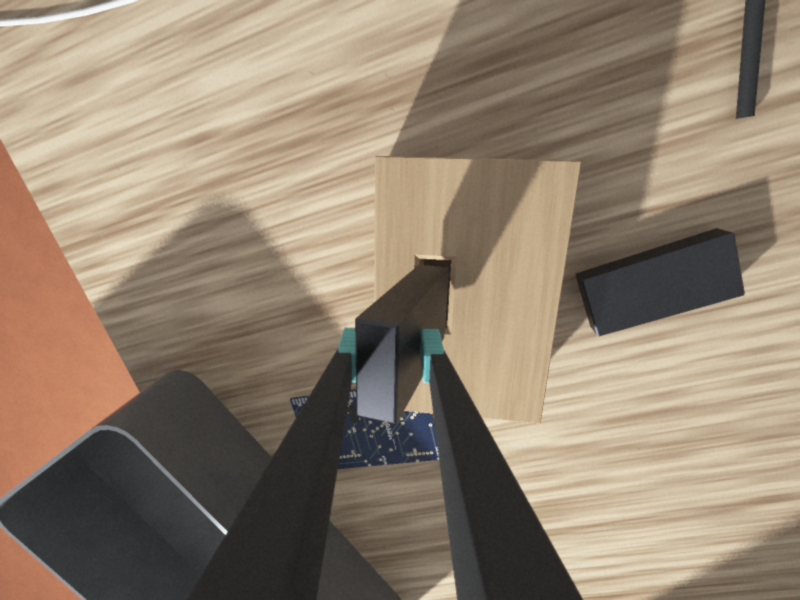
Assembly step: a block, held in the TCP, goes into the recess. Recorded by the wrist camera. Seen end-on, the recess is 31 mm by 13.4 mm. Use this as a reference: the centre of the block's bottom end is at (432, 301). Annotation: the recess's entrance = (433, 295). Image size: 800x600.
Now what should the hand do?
Swing the block's rear end 11° right, pivoting on its leading end. Shift the block 0.5 mm away from the camera. Then push it straight in.
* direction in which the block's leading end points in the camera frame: [0.31, -0.30, 0.90]
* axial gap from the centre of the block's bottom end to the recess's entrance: 8.8 mm
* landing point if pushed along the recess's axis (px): (433, 294)
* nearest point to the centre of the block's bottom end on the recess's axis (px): (432, 302)
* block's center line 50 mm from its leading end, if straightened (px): (422, 356)
